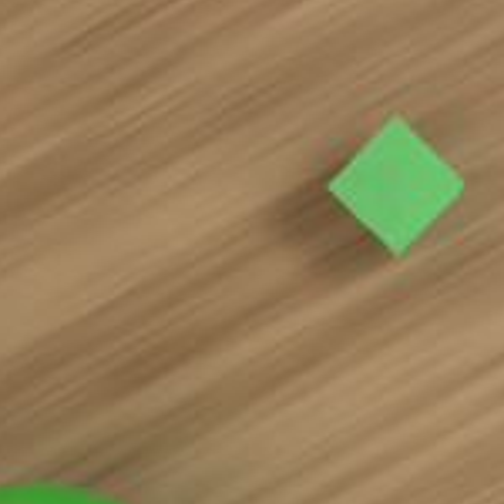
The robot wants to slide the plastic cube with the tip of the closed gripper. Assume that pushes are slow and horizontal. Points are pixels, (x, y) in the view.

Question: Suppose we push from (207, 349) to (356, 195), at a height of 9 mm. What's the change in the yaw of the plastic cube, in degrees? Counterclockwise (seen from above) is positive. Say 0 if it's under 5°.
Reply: -26
